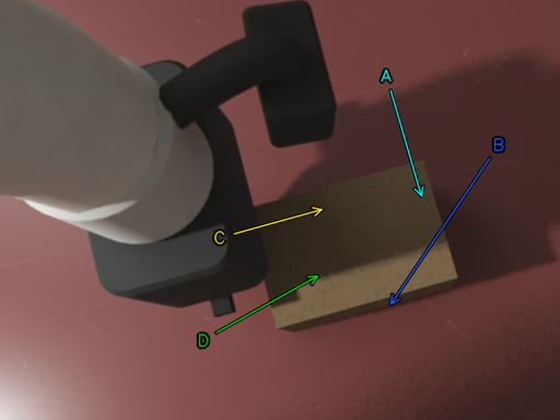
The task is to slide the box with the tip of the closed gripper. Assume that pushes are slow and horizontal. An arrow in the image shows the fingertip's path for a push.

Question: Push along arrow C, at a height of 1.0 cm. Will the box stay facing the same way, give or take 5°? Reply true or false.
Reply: false
